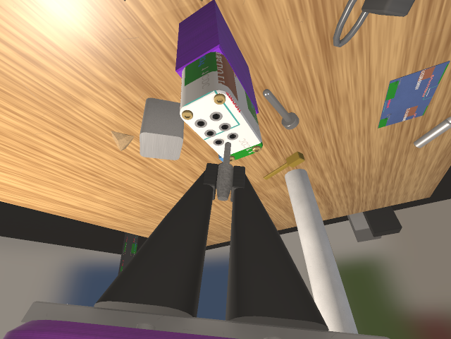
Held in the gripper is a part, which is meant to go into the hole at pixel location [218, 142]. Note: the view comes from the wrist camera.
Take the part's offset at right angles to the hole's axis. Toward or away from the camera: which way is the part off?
Toward the camera

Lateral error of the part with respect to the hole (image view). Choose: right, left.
Right

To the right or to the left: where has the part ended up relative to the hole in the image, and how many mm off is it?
To the right, 6.1 mm

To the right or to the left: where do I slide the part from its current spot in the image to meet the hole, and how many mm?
To the left, 6.1 mm

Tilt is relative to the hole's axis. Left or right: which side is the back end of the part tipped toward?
Left

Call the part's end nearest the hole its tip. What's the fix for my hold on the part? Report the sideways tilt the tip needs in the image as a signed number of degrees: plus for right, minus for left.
-9°
